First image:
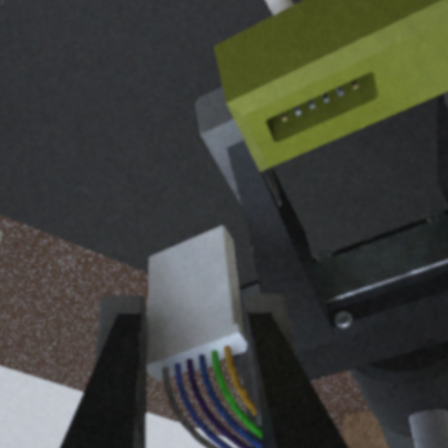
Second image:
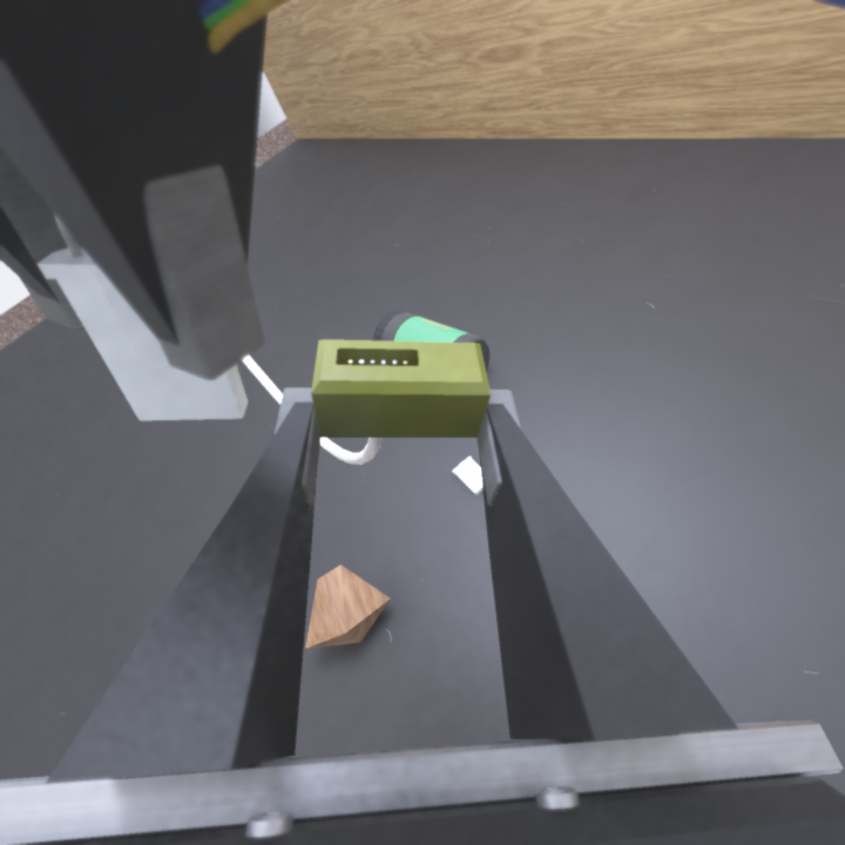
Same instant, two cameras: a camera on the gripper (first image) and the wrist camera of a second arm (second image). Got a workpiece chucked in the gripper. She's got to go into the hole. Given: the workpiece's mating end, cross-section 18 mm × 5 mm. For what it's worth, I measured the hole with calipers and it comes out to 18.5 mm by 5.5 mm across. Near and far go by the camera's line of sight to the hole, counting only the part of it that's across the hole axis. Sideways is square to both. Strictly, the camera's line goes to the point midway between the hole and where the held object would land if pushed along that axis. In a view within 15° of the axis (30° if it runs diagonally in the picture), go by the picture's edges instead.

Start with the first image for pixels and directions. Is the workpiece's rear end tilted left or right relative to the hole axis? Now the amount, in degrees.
left, 2°
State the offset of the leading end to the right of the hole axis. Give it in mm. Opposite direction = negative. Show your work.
Leading end at [190, 248], hole at [321, 109]
Gap along the axis ≈ 2.0 mm
Pushed straight in, it lands at [189, 241]
Its miss has a component of 155.3 px left
Scale that way ≈ 5.27 px/mm
Offset = 155.3 / 5.27 = 29.5 mm
Answer: -29.5
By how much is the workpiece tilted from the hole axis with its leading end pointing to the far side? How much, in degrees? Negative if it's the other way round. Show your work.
Leading end at [190, 248]
20 mm back along its center line: [193, 320]
If it were straight, that would be at [201, 328]
The difference has a component of 8.3 px to the near side
At about 2.87 px/mm, that's 8.3 / 2.87 = 2.9 mm
Its rear end leans asin(2.9 / 20) = 8° that way, so its leading end points to the far side
Answer: 8
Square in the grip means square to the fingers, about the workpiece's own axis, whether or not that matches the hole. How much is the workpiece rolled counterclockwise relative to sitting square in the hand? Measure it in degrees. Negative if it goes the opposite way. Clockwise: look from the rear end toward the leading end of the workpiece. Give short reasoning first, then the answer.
Across its leading end, its midline runs from [154, 263] to [228, 232]
Square in the fingers, that would run from [147, 248] to [232, 248]
So it's rolled about 30° counterclockwise
Answer: 30
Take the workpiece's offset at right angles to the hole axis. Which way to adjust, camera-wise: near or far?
Near.
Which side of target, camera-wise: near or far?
Far.
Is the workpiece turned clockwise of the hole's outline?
No.
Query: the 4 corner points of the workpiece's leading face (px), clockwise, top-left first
[147, 256], [223, 223], [233, 240], [160, 270]
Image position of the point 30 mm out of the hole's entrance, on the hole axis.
[370, 246]
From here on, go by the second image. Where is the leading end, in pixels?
[195, 411]
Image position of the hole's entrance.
[377, 357]
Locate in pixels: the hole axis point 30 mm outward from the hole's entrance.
[376, 224]
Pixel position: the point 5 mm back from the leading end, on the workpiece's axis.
[186, 390]
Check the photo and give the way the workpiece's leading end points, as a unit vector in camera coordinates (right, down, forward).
[-0.06, 0.72, 0.69]
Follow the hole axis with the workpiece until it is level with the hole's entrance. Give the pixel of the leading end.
[199, 418]
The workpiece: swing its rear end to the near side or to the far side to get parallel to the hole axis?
near side
